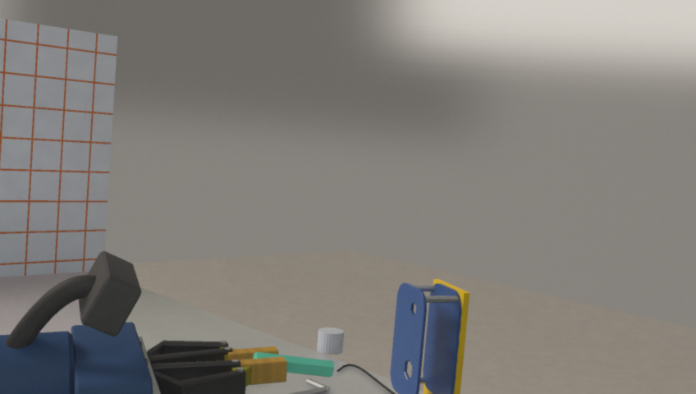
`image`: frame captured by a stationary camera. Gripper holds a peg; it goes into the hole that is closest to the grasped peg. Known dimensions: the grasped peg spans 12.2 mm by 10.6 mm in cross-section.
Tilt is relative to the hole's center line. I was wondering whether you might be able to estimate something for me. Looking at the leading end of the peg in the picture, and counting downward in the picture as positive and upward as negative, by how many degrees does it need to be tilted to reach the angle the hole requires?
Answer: -7°
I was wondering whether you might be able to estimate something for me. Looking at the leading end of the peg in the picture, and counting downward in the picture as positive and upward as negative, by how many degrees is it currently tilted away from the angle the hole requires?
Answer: +7°
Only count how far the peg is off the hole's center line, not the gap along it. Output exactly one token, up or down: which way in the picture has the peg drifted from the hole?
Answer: up
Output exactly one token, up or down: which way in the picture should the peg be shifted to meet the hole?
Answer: down
